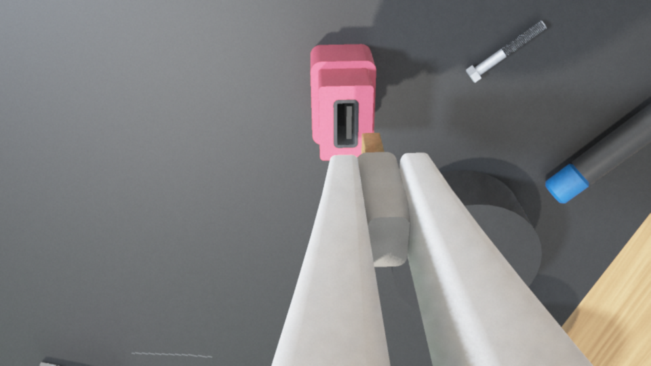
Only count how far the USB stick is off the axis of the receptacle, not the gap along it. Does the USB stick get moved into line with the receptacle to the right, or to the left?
left

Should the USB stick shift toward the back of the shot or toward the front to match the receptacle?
Toward the front

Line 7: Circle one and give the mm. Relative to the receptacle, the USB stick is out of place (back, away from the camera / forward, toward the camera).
Back, away from the camera, 4.5 mm

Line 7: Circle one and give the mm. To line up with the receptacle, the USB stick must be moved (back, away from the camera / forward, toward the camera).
Forward, toward the camera, 4.5 mm
